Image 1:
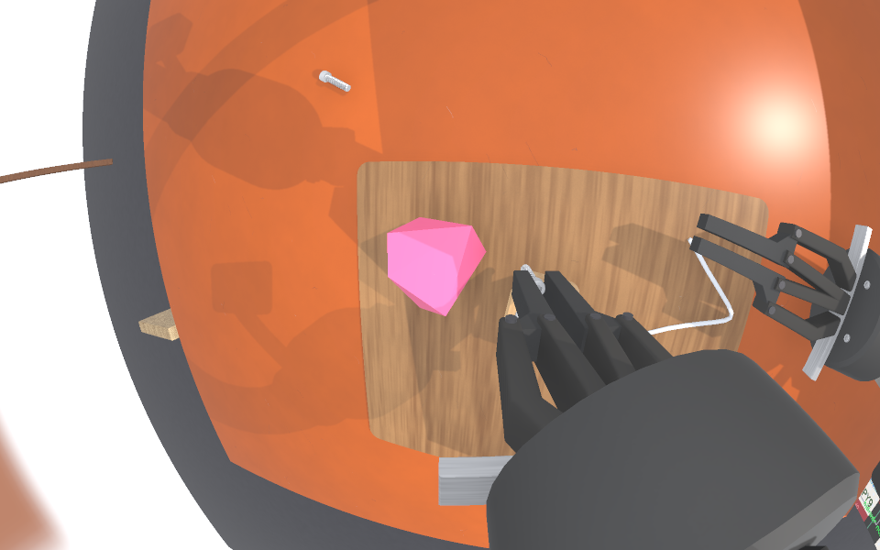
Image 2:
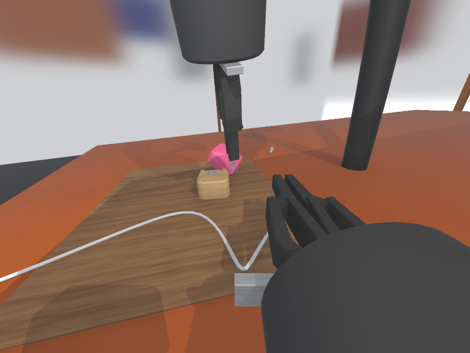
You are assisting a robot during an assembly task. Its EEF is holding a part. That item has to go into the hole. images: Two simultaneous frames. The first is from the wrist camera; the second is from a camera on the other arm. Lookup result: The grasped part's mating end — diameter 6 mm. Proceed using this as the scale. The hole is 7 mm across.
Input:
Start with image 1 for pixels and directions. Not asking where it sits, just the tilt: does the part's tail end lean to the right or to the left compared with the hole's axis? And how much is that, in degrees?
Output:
Unclear from this view: probably between 3.0° left and 55.0° right. I'd look again from closer, or from another side.
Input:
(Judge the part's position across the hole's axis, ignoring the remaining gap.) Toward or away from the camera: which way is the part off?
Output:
Toward the camera
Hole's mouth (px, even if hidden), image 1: (524, 320)
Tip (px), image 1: (525, 268)
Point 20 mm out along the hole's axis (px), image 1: (520, 333)
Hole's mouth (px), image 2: (212, 172)
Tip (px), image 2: (233, 168)
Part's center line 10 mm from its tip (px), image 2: (232, 163)
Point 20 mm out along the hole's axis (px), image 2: (210, 160)
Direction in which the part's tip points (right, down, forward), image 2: [0.06, 0.71, 0.70]
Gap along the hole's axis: 1.1 mm
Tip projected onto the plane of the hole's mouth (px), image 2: (233, 168)
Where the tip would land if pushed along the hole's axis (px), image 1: (525, 268)
